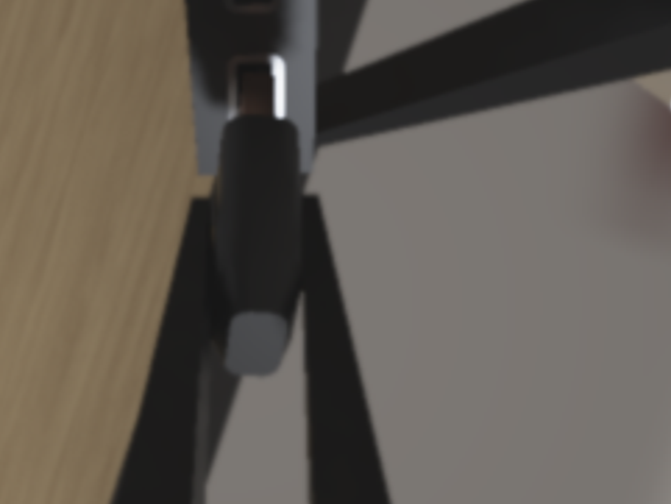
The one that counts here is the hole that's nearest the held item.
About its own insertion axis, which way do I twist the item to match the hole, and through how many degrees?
Counterclockwise, through 7.2 degrees.

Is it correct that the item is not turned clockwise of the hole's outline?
No

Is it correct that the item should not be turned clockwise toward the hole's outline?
Yes

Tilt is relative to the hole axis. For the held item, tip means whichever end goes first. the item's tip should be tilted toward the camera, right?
no

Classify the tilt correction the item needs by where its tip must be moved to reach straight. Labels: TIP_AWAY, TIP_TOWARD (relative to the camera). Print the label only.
TIP_AWAY

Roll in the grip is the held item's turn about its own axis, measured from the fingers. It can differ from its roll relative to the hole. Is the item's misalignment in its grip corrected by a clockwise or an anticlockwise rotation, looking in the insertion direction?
Anticlockwise

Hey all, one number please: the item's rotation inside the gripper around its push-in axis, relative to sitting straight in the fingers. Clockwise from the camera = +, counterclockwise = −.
7.2°
